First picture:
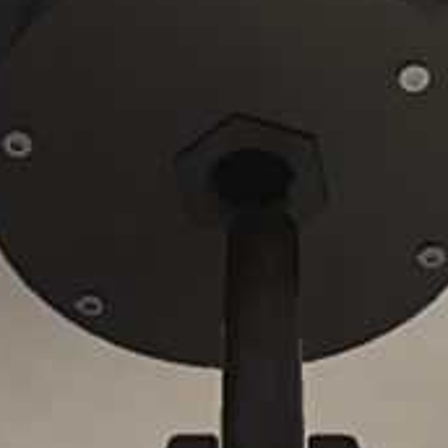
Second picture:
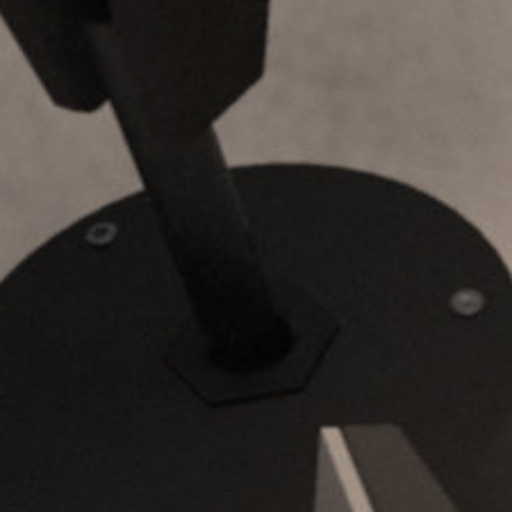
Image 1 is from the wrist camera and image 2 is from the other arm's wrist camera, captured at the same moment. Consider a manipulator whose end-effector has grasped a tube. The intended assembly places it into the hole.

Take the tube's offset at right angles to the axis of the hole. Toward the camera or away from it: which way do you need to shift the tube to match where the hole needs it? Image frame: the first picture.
Toward
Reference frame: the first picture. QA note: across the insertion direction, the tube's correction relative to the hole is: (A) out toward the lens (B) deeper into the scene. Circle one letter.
A
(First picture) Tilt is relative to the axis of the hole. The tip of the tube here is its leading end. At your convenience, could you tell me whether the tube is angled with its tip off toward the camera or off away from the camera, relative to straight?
Toward
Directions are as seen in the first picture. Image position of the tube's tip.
(262, 231)
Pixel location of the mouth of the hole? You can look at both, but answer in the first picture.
(251, 185)
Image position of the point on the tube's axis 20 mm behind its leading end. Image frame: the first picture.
(262, 332)
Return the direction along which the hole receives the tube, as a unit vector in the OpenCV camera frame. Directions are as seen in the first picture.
[-0.09, -0.73, 0.68]
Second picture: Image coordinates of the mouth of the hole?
(249, 337)
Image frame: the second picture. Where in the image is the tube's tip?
(237, 315)
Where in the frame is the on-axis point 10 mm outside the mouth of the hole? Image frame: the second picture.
(236, 288)
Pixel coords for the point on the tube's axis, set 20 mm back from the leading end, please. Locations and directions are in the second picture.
(201, 218)
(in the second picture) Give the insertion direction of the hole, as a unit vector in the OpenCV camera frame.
[0.25, 0.68, 0.69]
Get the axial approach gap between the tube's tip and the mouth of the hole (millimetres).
8.1
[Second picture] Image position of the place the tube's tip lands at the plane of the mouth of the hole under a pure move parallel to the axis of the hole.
(247, 354)
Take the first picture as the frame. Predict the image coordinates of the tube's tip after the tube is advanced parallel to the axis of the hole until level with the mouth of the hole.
(263, 199)
